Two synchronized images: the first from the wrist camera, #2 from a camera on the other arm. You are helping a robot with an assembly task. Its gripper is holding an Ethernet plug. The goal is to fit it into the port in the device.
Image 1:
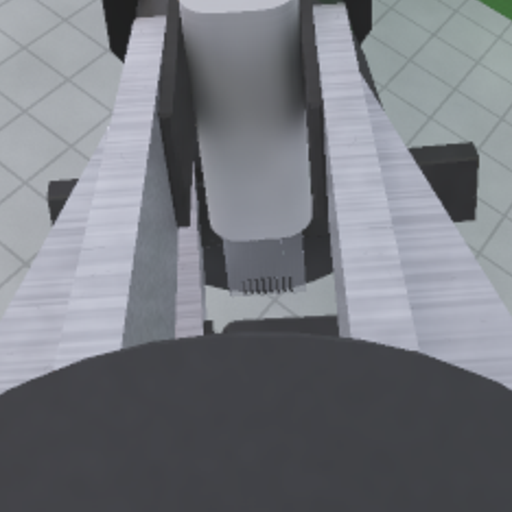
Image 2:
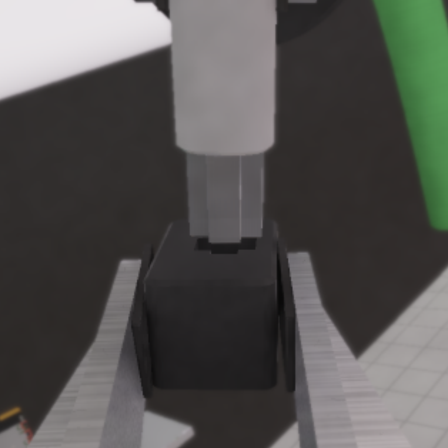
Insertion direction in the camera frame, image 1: [0.03, 0.75, 0.66]
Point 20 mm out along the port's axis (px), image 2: x=222, y=142
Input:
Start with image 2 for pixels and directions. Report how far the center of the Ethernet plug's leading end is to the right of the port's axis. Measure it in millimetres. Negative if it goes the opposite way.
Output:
0
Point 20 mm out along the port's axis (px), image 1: x=284, y=354
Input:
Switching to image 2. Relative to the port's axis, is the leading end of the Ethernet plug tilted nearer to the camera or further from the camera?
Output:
Further
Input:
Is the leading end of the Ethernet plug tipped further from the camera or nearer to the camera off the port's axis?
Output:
Further
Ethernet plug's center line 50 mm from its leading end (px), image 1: x=241, y=17
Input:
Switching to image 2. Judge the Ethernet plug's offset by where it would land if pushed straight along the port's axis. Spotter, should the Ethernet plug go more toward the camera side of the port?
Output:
No
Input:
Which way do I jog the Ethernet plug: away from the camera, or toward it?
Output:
away
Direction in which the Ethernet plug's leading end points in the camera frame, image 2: [0.01, 0.88, 0.47]
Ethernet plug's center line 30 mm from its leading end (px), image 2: x=223, y=43
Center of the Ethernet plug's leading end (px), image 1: x=267, y=278
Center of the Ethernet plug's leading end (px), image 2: x=227, y=228
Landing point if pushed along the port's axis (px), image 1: x=270, y=313
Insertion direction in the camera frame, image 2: [0.03, 0.93, 0.36]
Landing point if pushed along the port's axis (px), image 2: x=229, y=282
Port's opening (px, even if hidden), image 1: x=288, y=425
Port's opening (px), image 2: x=225, y=243
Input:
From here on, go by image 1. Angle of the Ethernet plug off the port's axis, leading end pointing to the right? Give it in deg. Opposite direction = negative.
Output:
+1
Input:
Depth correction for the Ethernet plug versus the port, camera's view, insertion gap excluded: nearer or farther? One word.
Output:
nearer
